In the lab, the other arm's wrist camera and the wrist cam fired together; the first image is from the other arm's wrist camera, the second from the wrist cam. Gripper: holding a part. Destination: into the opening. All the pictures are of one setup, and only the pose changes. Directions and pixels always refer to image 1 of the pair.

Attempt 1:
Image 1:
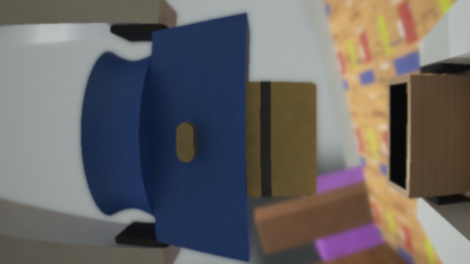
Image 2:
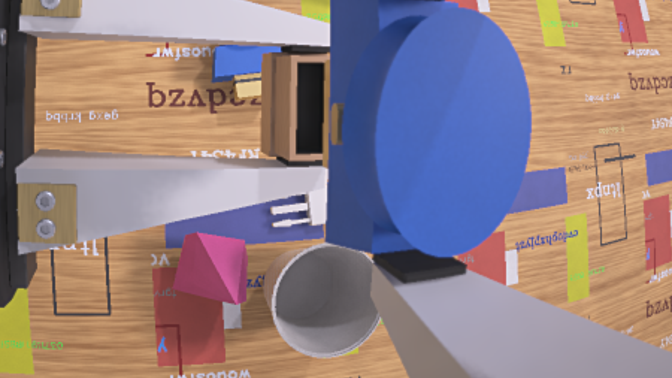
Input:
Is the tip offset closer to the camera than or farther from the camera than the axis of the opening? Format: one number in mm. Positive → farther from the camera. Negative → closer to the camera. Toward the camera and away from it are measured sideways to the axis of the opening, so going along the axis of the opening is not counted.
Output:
0
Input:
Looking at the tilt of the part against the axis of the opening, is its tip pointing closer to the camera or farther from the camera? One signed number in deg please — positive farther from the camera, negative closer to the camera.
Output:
0
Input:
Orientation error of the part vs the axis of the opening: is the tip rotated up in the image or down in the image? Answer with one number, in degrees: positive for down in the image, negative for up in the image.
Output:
0
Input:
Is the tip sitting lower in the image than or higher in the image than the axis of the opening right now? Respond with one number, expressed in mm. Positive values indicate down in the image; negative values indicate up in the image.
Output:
0

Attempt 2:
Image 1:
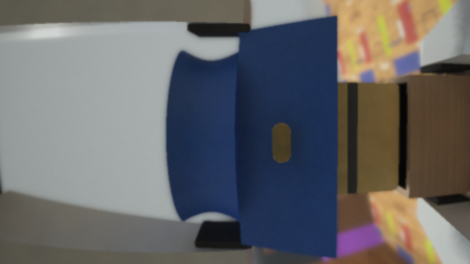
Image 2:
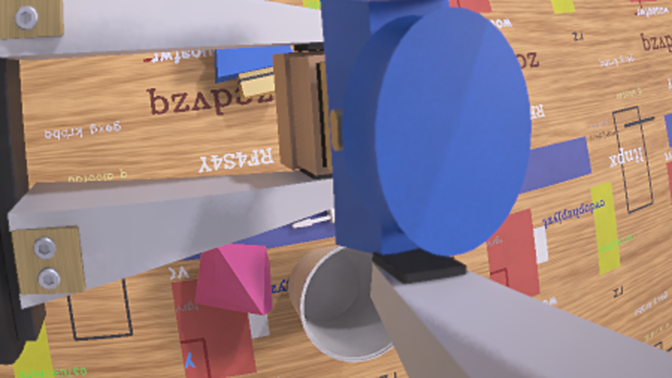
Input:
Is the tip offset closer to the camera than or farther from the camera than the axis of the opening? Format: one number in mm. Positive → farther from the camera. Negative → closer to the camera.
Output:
0
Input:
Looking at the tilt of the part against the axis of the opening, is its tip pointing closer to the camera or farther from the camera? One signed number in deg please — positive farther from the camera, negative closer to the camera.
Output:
0
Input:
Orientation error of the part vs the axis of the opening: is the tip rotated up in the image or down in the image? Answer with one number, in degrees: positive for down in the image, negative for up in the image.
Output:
0
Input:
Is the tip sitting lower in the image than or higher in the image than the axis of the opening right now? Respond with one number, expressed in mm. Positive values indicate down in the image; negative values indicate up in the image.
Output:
0

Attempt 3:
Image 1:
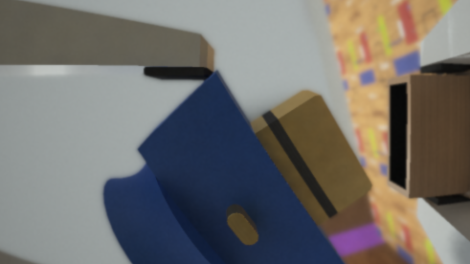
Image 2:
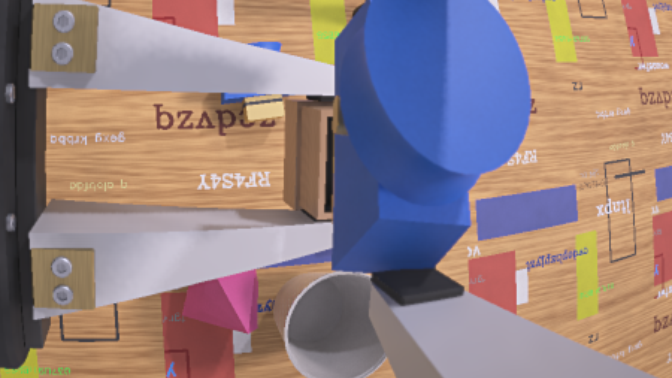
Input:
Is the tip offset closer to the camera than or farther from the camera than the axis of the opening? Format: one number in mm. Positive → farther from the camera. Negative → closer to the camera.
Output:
-4
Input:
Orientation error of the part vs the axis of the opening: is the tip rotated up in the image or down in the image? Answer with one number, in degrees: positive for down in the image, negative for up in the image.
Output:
-32
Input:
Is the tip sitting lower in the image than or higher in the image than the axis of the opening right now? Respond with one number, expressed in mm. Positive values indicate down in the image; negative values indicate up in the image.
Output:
0

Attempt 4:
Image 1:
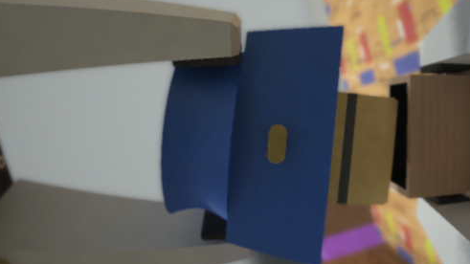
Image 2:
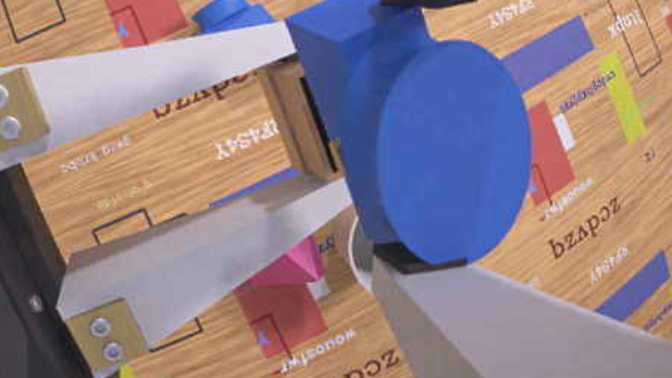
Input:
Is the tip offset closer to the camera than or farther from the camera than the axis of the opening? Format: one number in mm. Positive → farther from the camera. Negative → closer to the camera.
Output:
1
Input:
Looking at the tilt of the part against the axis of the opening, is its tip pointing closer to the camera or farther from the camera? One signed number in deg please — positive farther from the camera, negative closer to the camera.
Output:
1
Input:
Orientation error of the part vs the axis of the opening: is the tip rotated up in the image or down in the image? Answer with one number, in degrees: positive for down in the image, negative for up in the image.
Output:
6
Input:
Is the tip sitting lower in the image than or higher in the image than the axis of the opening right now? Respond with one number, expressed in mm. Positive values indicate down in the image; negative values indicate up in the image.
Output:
4
